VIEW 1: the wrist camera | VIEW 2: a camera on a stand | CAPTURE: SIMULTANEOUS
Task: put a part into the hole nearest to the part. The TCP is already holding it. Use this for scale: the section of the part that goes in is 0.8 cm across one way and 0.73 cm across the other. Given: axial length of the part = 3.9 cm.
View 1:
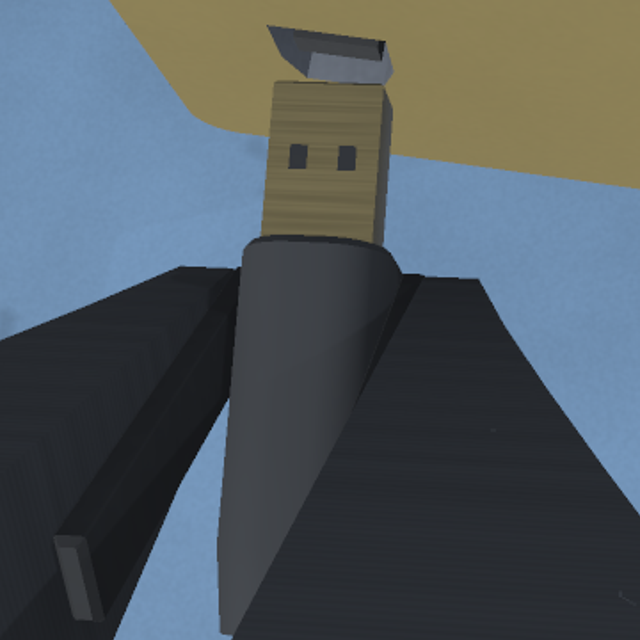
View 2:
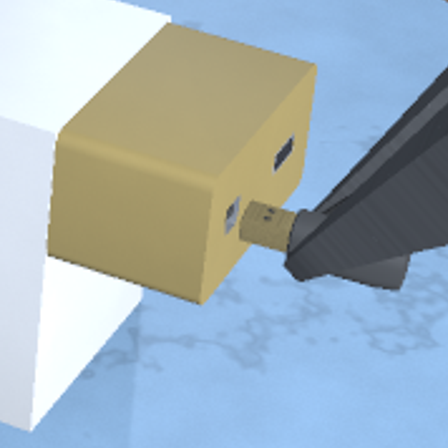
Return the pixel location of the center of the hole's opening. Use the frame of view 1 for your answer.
(335, 59)

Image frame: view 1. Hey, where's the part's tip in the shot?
(339, 100)

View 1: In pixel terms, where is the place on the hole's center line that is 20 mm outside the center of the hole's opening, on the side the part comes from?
(284, 317)

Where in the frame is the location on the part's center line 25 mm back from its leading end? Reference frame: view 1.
(312, 432)

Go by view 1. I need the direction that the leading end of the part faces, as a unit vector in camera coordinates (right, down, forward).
[0.06, -0.99, 0.12]

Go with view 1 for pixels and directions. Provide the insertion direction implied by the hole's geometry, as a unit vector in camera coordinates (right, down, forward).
[0.16, -0.97, 0.15]

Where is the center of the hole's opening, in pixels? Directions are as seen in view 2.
(232, 216)

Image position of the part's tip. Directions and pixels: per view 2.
(244, 221)

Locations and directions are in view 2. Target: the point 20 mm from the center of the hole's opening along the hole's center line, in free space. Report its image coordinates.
(311, 240)

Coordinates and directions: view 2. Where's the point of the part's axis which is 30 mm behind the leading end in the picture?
(366, 256)

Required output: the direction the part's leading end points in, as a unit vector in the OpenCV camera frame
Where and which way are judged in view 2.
[-0.93, -0.26, 0.24]

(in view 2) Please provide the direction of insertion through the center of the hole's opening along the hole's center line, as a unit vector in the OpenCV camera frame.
[-0.90, -0.27, 0.34]

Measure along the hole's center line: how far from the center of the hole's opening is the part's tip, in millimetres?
3 mm

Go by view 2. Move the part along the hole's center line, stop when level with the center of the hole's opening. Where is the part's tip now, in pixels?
(232, 217)

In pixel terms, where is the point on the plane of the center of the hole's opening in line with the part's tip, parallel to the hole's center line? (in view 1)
(346, 65)

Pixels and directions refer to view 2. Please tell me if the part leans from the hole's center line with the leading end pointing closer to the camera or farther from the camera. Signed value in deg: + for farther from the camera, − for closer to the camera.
-6

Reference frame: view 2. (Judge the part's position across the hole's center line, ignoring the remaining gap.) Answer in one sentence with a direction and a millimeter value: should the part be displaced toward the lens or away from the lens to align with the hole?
It should be displaced 1 mm toward the lens.

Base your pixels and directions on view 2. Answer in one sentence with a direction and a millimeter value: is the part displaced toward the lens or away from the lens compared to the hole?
It is displaced 1 mm away from the lens.

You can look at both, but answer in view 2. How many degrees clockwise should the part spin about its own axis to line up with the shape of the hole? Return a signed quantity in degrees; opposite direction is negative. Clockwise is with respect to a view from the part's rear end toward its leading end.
+1

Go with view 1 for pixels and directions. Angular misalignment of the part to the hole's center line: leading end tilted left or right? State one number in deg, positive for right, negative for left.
-6

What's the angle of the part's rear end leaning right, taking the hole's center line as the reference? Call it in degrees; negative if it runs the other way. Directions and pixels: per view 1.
+6
